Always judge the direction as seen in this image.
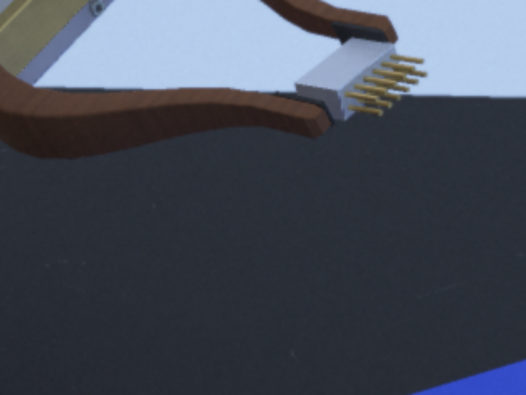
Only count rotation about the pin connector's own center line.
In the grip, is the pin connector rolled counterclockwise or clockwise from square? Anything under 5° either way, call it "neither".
Clockwise
